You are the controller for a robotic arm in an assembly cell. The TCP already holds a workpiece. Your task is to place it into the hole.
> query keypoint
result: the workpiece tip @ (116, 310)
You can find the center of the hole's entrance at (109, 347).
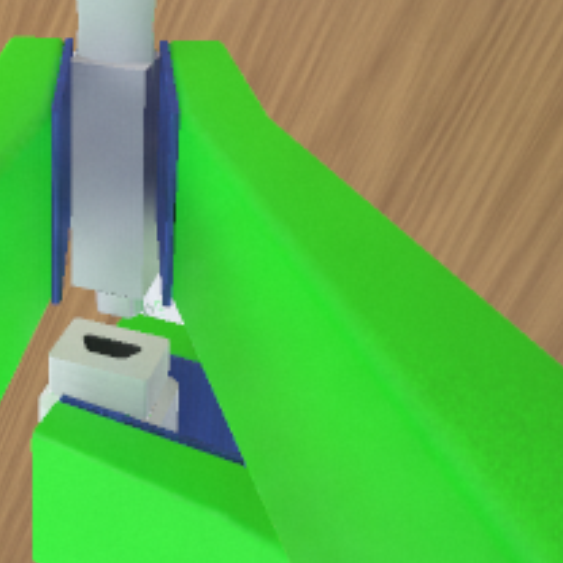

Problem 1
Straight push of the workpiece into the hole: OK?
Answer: No. Shift the workpiece 0.9 mm to the left and 2.0 mm toward the viewer. Then slide it straight in.
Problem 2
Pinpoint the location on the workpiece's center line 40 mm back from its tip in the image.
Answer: (115, 29)
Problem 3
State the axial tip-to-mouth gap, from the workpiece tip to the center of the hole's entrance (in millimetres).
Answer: 4.5 mm
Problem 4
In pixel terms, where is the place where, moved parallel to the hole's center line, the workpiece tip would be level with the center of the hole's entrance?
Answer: (116, 338)
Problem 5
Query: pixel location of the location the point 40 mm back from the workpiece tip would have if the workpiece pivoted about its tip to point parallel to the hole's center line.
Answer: (118, 29)
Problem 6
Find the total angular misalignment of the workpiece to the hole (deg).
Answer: 1 degree
